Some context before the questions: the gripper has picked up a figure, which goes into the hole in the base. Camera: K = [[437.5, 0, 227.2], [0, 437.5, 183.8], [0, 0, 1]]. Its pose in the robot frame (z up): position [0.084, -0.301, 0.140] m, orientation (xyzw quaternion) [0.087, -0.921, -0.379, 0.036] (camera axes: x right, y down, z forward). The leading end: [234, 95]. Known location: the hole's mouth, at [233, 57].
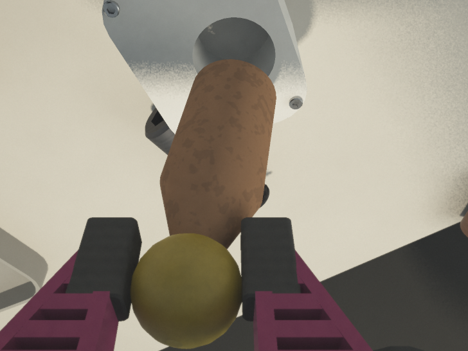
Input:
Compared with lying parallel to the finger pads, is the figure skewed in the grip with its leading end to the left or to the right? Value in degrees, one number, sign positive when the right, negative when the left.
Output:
+9.1
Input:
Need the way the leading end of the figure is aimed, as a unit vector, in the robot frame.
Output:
[-0.14, -0.10, -0.98]
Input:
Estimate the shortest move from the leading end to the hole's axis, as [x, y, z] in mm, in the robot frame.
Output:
[1.0, -5.5, 0.0]
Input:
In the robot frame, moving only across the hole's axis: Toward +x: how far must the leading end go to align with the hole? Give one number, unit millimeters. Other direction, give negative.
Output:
+1.0
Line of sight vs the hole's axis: 28.6°
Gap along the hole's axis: 12.0 mm
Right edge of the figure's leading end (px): [274, 98]
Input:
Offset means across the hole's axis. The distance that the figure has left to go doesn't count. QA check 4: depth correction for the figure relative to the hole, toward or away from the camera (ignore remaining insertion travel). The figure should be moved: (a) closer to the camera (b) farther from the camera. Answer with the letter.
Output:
a
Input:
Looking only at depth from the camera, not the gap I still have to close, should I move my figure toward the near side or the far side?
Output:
Toward the near side.
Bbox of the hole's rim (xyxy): [192, 17, 275, 93]
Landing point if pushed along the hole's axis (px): [233, 74]
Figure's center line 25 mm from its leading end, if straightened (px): [235, 150]
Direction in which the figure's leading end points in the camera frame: [0.16, -0.74, 0.65]
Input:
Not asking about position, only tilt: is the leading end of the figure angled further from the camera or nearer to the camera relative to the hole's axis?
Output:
Nearer
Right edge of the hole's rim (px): [275, 56]
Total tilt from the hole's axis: 10.0°
